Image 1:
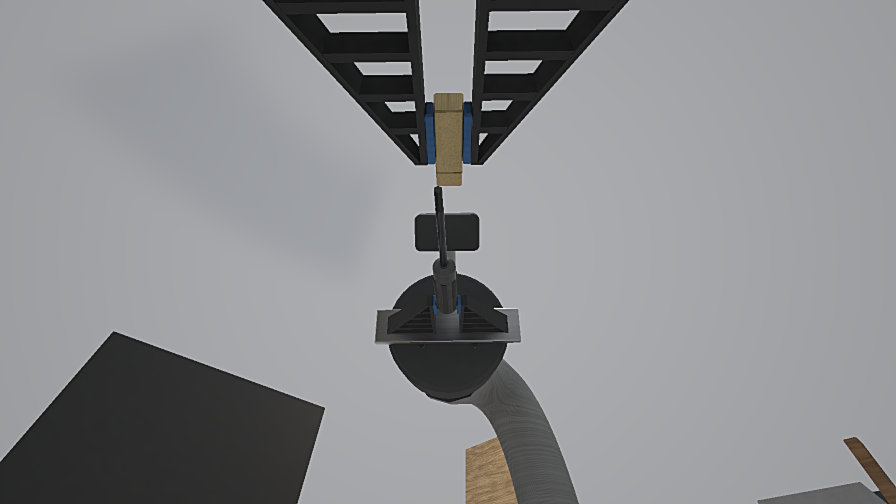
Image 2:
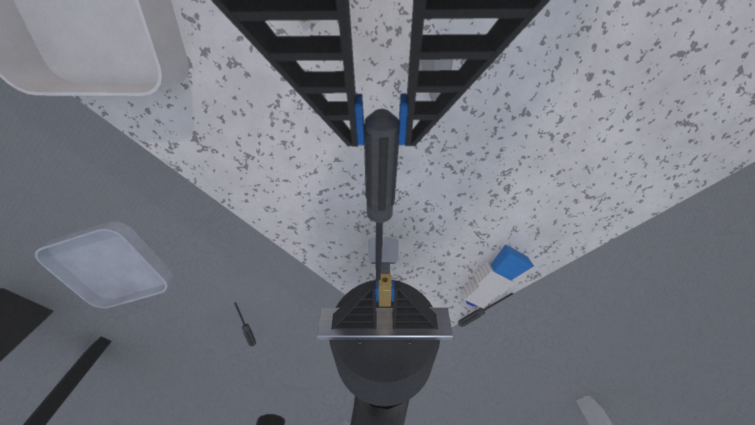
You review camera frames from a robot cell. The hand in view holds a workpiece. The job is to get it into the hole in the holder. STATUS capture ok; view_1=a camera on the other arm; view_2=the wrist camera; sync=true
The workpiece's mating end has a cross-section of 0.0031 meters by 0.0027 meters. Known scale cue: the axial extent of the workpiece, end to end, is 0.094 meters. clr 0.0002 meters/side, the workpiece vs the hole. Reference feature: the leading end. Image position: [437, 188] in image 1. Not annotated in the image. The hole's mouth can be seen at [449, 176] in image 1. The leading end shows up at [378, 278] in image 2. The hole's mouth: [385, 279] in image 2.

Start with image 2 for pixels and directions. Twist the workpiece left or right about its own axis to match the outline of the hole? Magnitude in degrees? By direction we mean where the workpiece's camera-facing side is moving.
Can't tell exactly from this view: probably between 27 deg left and 4 deg right. A closer look or another angle would help.

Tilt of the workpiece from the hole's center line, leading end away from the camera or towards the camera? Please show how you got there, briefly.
Leading end at [378, 278]
50 mm back along its center line: [379, 214]
If it were straight, that would be at [377, 210]
The difference has a component of 3.7 px towards the camera
At about 1.77 px/mm, that's 3.7 / 1.77 = 2.1 mm
Its rear end leans asin(2.1 / 50) = 2° that way, so its leading end points away from the camera
Answer: away

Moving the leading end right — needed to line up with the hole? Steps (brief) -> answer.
Leading end at [378, 278], hole at [385, 279]
Gap along the axis ≈ 11.6 mm
Pushed straight in, it lands at [378, 290]
Its miss has a component of 6.7 px left
Scale that way ≈ 1.8 px/mm
Offset = 6.7 / 1.8 = 3.7 mm
Answer: yes

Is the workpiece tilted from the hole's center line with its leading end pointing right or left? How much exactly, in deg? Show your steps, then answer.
Leading end at [378, 278]
50 mm back along its center line: [379, 214]
If it were straight, that would be at [377, 210]
The difference has a component of 2.7 px right
At about 2.48 px/mm, that's 2.7 / 2.48 = 1.1 mm
Its rear end leans asin(1.1 / 50) = 1° that way, so its leading end points left
Answer: 1 deg left

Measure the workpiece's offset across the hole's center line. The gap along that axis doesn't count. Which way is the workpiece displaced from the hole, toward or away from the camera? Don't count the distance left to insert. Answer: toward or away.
toward

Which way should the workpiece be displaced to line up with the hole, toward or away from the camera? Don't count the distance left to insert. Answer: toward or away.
away
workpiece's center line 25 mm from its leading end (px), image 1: [441, 233]
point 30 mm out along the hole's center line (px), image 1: [449, 238]
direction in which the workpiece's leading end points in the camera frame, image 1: [-0.03, -0.54, -0.84]
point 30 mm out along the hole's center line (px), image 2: [385, 246]
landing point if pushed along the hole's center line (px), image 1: [436, 161]

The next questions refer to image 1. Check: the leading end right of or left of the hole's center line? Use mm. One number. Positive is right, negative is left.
-3.6
